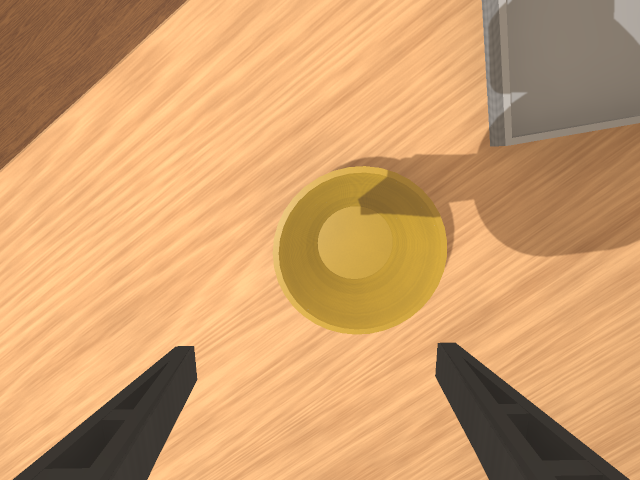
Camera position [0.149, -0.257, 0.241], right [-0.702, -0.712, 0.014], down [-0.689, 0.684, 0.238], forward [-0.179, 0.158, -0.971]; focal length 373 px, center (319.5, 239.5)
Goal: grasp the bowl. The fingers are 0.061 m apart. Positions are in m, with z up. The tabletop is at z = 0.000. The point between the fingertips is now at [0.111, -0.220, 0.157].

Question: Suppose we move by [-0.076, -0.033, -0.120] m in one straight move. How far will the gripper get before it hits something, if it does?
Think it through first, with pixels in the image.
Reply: Path of the gripper's tip: [316, 361] to [445, 294]
Height above the table: 0.157 m to 0.037 m
Nothing is in the way.
Answer: All the way

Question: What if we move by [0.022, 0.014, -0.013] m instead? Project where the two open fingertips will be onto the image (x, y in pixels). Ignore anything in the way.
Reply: [118, 319] and [335, 317]

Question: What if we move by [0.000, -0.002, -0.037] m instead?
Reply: [231, 301] and [406, 299]

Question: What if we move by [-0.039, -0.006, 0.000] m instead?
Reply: [320, 440] and [545, 436]

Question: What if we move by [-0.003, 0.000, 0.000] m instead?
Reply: [205, 370] and [443, 367]

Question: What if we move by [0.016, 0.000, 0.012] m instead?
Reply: [120, 347] and [405, 344]

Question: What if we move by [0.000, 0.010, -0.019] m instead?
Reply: [193, 348] and [392, 346]
